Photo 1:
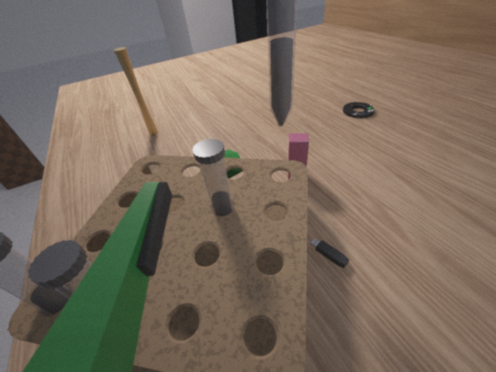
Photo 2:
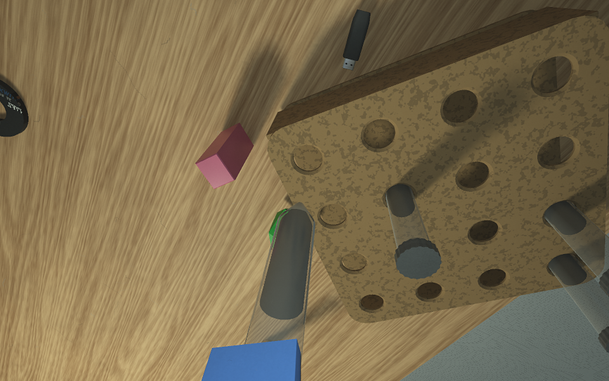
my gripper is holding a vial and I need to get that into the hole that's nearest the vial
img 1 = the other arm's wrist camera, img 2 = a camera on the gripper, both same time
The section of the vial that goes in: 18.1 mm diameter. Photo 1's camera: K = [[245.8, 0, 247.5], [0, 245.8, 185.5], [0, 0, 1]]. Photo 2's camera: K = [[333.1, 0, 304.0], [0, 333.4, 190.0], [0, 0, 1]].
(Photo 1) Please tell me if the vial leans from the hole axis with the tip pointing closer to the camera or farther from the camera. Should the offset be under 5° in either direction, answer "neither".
neither
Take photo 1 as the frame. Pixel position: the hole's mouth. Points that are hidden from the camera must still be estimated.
(281, 174)
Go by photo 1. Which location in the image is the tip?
(281, 125)
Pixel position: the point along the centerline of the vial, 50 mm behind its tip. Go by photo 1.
(281, 61)
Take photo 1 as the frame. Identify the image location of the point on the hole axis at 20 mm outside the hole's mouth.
(281, 158)
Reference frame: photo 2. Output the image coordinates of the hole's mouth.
(307, 159)
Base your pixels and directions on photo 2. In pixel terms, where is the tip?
(299, 205)
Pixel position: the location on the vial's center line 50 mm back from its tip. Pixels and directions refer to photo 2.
(286, 277)
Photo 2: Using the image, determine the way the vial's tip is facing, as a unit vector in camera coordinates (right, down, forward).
[0.09, -0.51, 0.85]
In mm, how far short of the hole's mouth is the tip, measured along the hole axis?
54.0 mm
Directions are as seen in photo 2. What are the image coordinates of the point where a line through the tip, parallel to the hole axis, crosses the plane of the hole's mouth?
(308, 159)
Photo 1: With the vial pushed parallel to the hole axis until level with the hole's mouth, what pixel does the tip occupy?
(280, 174)
